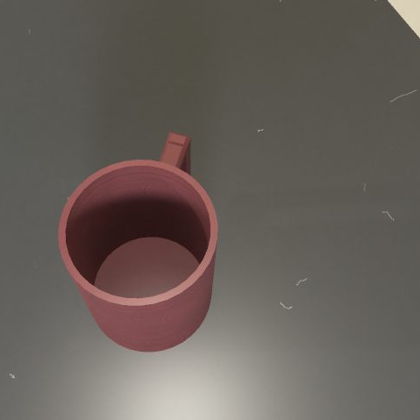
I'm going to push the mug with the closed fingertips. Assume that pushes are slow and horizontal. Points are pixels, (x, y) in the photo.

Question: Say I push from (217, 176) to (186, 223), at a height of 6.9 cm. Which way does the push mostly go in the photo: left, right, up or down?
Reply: down

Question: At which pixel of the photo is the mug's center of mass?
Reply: (149, 257)

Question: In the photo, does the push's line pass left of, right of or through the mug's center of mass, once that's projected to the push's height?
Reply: Right of it

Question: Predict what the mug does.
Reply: It slides, and turns clockwise by about 10° (seen from above).
